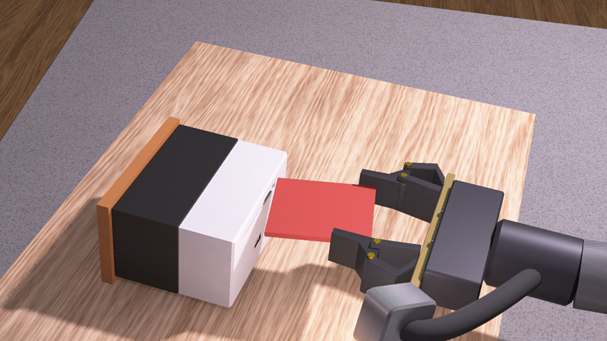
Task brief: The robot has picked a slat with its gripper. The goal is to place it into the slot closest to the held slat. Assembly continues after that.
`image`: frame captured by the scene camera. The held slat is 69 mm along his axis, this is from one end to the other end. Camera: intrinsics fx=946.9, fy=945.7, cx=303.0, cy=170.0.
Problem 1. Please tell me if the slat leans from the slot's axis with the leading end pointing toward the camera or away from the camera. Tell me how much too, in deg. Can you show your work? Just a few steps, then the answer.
If it were straight, the slat would be seen about 77° from end-on
It's seen about 84° from end-on
Its tail end leans 84 - 77 = 7° away from the camera, so its leading end points toward the camera
Answer: 7° toward

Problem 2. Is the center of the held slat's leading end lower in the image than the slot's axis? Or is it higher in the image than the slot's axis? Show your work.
Leading end at (271, 205), slot at (259, 210)
Gap along the axis ≈ 8.2 mm
Pushed straight in, it lands at (259, 202)
Its miss has a component of 7.2 px up in the image
Scale that way ≈ 1.47 px/mm
Offset = 7.2 / 1.47 = 4.9 mm
Answer: Higher

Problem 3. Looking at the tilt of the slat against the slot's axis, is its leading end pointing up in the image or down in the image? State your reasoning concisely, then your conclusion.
Leading end at (271, 205)
50 mm back along its center line: (344, 212)
If it were straight, that would be at (341, 224)
The difference has a component of 12.4 px up in the image
At about 1.49 px/mm, that's 12.4 / 1.49 = 8.3 mm
Its tail end leans asin(8.3 / 50) = 10° that way, so its leading end points down in the image
Answer: Down

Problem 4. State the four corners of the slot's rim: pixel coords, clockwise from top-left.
(275, 182), (274, 186), (243, 240), (243, 235)

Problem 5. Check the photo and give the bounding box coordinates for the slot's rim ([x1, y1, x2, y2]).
[243, 182, 275, 240]

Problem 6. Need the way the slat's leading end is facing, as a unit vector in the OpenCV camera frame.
[-0.99, -0.09, 0.08]

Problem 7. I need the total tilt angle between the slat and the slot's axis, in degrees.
12
